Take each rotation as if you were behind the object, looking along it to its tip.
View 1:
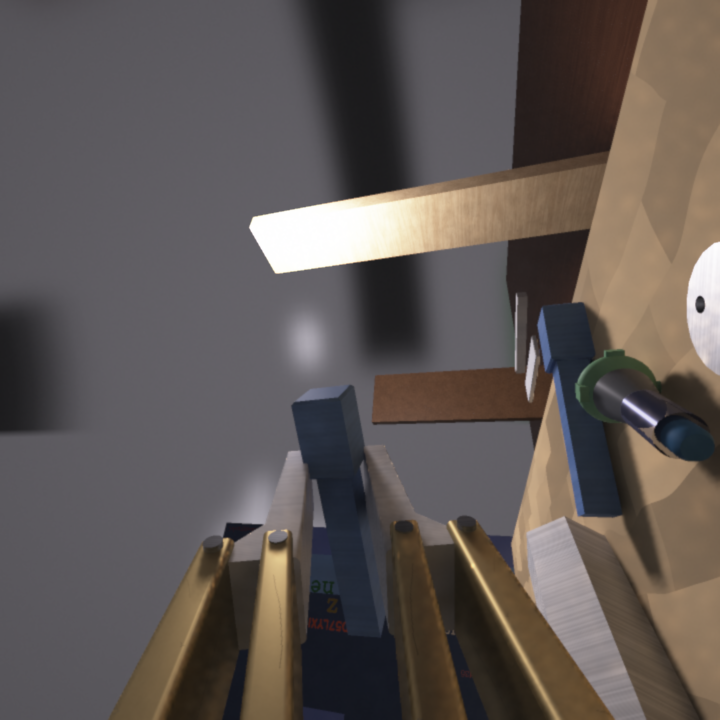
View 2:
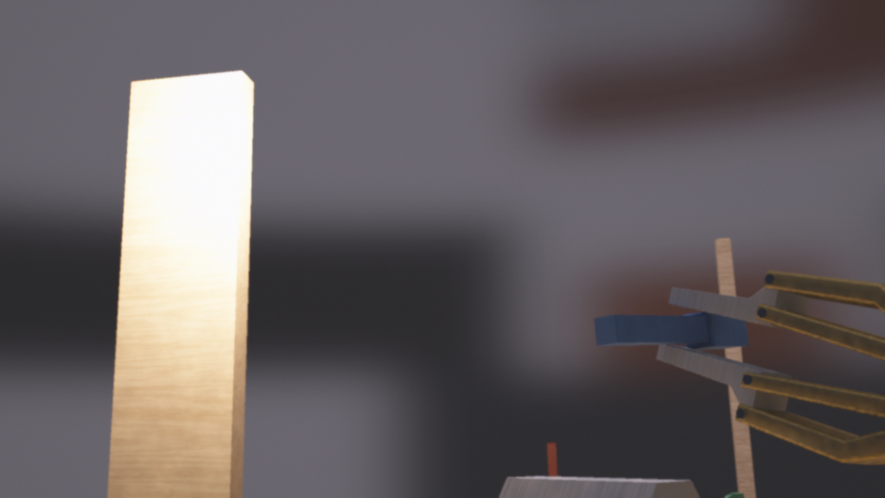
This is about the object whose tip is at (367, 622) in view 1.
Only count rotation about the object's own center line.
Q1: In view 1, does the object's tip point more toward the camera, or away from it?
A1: away

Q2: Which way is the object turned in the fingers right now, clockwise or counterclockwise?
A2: clockwise
